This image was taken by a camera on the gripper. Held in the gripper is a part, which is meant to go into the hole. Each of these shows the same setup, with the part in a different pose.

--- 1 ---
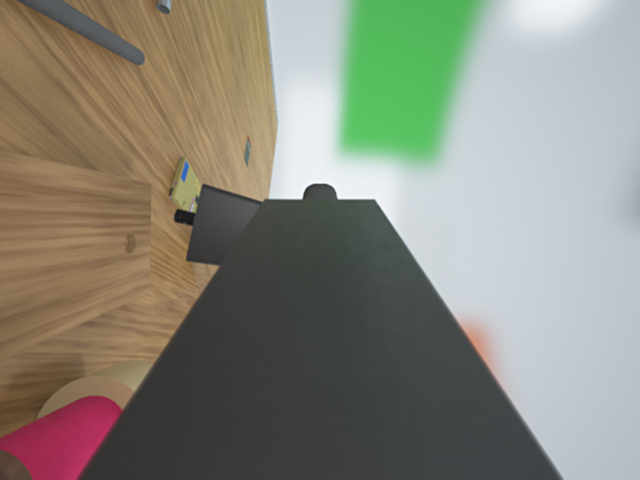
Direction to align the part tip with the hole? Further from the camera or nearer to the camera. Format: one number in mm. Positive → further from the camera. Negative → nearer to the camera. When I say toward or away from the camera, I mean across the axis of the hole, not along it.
-10.9
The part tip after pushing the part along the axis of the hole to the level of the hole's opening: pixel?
(149, 213)
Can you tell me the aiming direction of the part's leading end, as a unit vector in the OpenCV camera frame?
[-0.96, -0.22, -0.15]

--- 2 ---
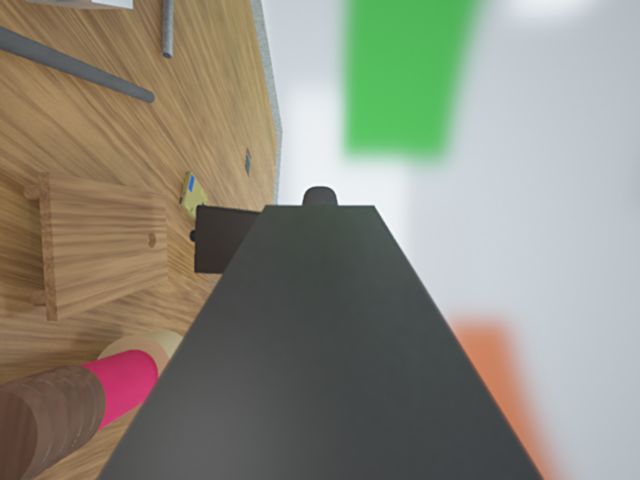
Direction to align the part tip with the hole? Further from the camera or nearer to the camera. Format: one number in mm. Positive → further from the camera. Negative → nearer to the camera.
0.0
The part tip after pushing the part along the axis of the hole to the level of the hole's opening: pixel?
(151, 235)
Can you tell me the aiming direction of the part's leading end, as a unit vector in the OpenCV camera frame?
[-0.98, -0.08, 0.18]

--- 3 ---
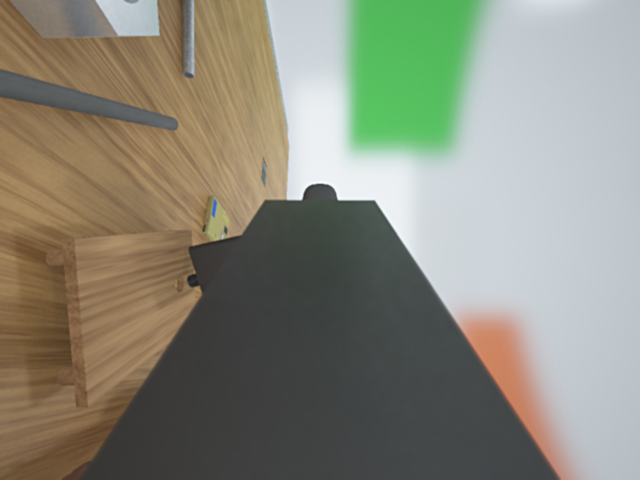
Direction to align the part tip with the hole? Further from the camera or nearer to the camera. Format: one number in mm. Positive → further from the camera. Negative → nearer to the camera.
-3.6
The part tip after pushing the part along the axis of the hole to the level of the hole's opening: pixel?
(184, 281)
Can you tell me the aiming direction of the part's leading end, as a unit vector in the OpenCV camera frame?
[-0.96, 0.27, 0.06]

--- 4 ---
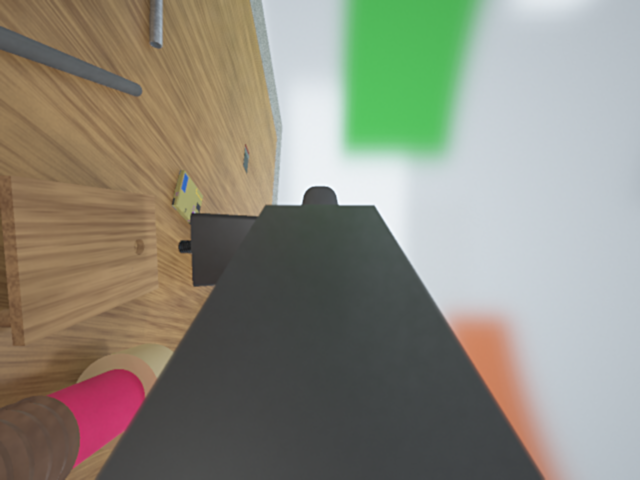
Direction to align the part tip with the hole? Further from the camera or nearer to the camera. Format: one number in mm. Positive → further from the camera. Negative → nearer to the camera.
0.0
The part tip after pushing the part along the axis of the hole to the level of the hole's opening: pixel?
(139, 246)
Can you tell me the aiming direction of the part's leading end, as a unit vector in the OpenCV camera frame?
[-1.00, 0.00, 0.00]

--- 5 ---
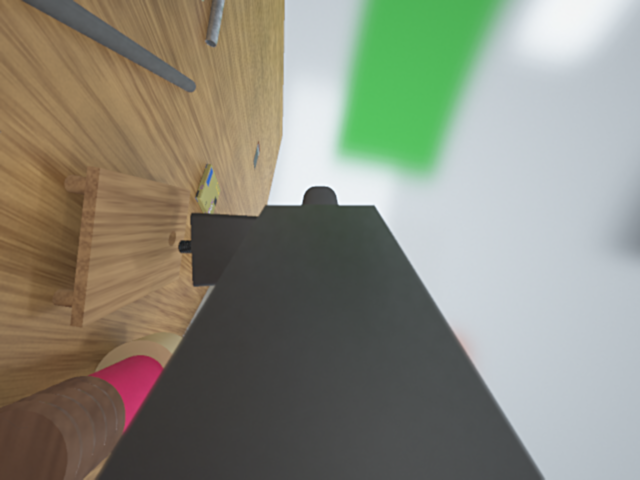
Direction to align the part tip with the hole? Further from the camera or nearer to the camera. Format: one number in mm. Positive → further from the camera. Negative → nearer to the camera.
4.2
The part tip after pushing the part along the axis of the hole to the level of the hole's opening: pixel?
(166, 244)
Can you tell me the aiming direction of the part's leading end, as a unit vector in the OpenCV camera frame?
[-1.00, 0.00, 0.00]

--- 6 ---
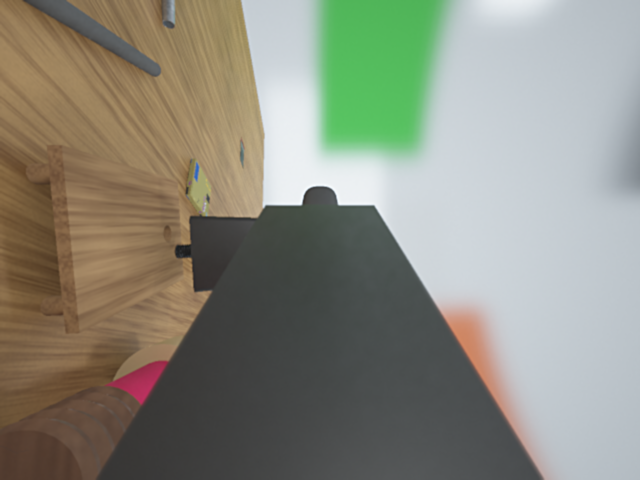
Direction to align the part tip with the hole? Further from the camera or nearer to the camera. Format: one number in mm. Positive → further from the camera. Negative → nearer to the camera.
-2.0
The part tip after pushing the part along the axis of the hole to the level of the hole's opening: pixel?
(170, 251)
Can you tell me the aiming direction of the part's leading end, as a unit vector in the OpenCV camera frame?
[-1.00, 0.03, -0.07]

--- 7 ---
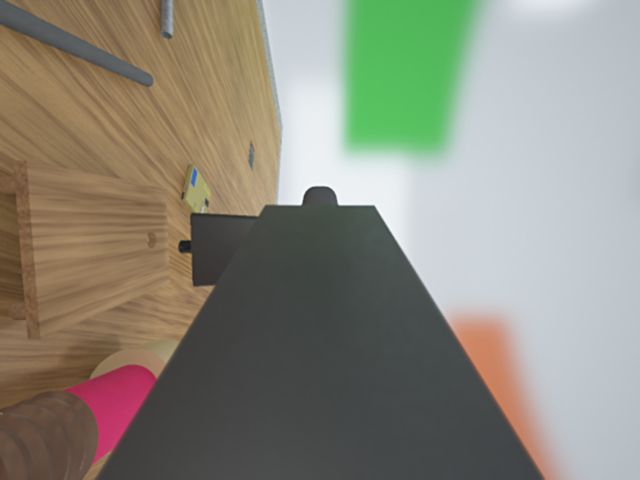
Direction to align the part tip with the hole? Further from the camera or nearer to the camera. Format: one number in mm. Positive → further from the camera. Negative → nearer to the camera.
-3.0
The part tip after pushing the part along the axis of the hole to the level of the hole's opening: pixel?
(155, 246)
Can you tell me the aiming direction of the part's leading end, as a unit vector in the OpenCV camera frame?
[-1.00, 0.00, 0.00]

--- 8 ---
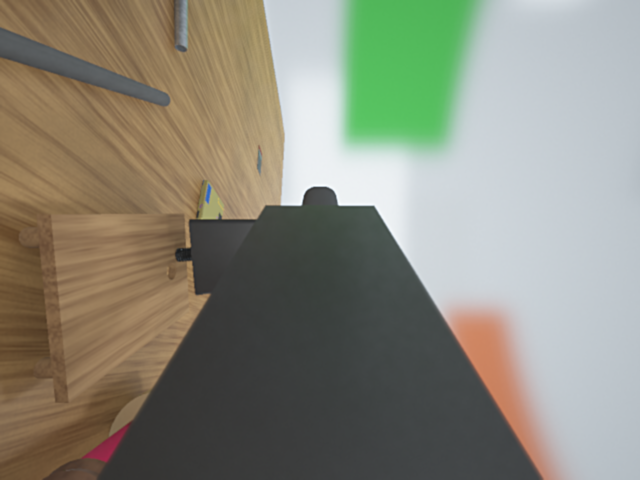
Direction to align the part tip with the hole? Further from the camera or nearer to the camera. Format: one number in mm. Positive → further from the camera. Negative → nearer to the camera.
-3.5
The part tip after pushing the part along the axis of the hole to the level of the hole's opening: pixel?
(177, 255)
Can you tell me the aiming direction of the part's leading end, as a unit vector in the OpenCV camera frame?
[-1.00, 0.06, -0.07]
